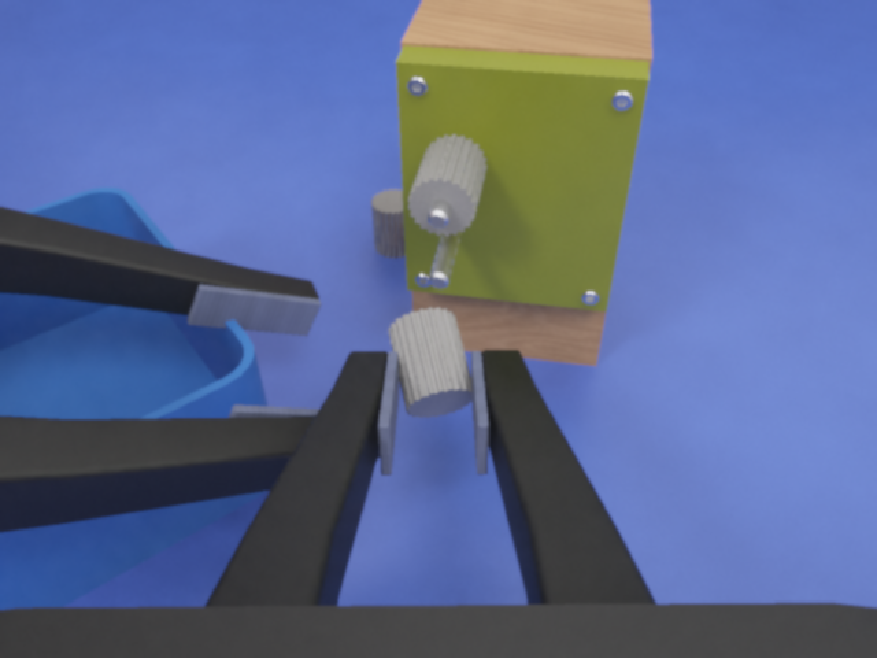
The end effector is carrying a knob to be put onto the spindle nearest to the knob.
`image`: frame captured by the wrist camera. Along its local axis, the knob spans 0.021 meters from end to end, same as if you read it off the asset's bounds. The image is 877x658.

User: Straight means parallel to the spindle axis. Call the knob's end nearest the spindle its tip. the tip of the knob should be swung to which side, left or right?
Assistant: right
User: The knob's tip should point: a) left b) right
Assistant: b
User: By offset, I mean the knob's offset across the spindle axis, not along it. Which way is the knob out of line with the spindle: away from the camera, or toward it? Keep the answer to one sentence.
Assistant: It is out of line away from the camera.
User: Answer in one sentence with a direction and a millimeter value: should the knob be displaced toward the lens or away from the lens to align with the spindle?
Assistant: It should be displaced 2.8 mm toward the lens.
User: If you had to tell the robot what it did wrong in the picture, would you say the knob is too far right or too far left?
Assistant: I'd say it's too far left.
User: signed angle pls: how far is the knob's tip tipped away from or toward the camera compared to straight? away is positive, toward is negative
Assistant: -17°
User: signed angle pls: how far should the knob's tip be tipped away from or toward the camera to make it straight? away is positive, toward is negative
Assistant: +17°
